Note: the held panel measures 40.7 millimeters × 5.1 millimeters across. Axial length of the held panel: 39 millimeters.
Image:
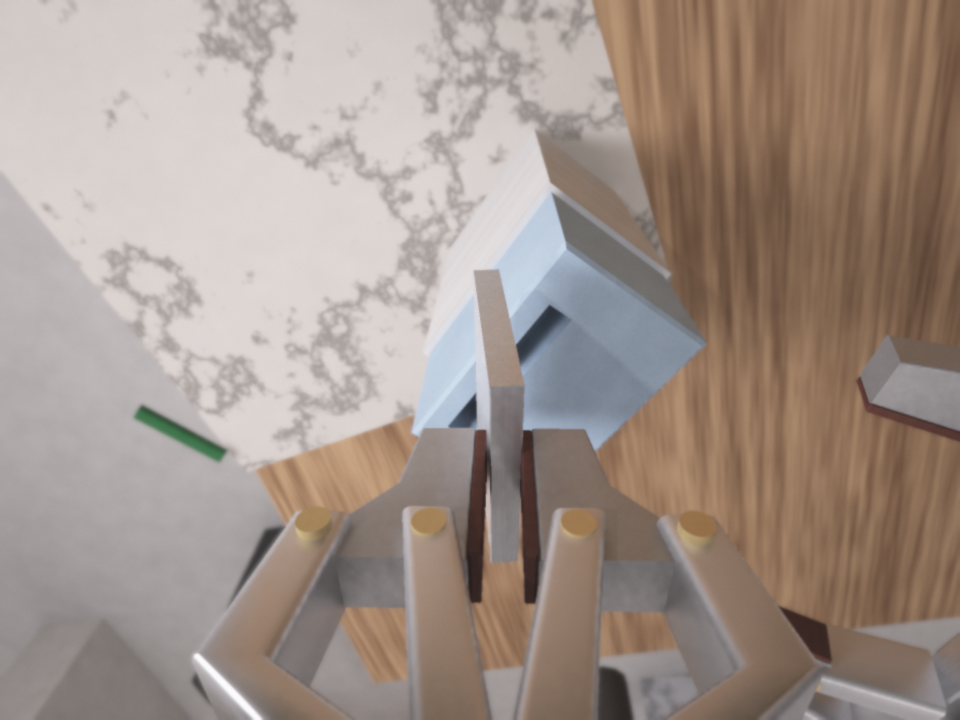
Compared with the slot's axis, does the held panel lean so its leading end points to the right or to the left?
Left
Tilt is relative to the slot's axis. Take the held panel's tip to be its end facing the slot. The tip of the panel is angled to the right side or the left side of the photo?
It is angled to the left side.
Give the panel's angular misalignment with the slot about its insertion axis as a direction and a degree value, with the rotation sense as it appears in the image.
anticlockwise 36 deg
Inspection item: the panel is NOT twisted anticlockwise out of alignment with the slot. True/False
False
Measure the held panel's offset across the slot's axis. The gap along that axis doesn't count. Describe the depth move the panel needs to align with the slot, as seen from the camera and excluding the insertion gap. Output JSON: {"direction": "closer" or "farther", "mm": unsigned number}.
{"direction": "farther", "mm": 10.7}
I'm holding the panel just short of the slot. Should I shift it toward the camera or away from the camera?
I should shift it away from the camera.
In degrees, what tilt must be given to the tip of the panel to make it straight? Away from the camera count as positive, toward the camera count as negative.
+4°
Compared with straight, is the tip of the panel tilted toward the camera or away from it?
The tip is tilted 4° toward the camera.
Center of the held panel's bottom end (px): (487, 353)
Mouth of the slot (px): (506, 376)
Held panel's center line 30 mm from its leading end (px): (500, 447)
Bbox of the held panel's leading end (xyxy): [473, 268, 498, 424]
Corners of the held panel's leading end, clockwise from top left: (473, 269), (498, 268), (498, 423), (477, 424)
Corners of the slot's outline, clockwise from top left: (549, 304), (572, 319), (468, 438), (447, 426)
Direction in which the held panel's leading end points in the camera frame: [-0.08, -0.56, 0.82]
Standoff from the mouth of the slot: 8.0 mm
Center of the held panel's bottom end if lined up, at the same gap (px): (506, 394)
